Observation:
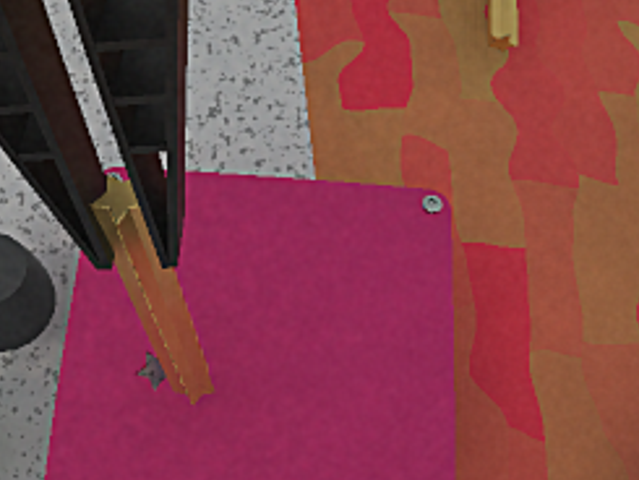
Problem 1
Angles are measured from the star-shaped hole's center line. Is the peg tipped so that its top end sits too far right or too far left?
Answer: left

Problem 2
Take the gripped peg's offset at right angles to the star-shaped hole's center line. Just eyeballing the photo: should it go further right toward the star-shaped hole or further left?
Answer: It should go further left.

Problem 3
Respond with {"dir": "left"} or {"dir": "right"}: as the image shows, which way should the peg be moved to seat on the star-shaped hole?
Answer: {"dir": "left"}

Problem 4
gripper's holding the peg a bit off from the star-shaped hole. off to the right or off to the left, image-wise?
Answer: to the right

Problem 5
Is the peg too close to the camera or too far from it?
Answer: Too close

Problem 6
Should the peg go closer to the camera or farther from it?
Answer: Farther
